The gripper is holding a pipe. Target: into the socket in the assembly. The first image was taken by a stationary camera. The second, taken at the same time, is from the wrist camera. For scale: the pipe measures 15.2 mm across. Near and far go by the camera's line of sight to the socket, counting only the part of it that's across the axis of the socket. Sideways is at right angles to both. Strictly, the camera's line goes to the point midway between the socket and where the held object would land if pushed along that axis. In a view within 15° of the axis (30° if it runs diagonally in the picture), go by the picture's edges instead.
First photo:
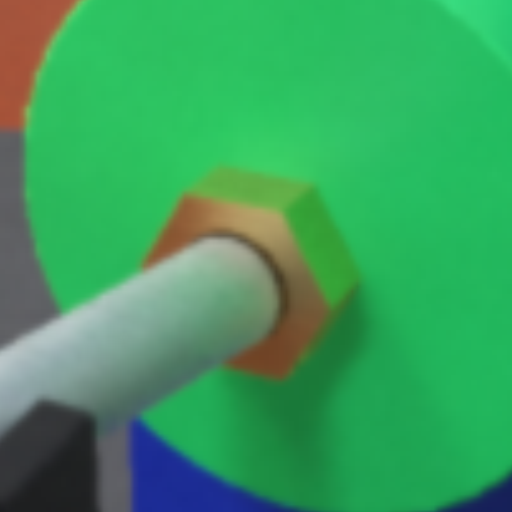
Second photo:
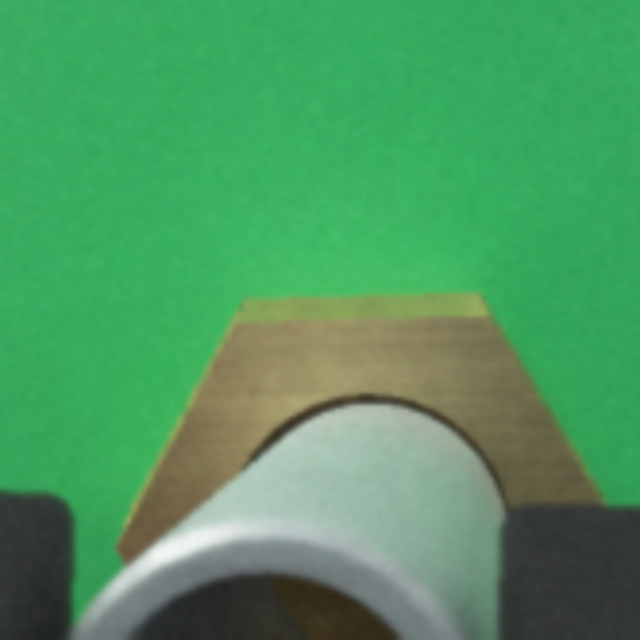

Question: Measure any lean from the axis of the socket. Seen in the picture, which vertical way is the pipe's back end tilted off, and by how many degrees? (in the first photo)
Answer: Up, 7°
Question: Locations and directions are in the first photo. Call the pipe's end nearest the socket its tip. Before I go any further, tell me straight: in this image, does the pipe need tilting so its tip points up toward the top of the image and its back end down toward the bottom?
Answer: Yes
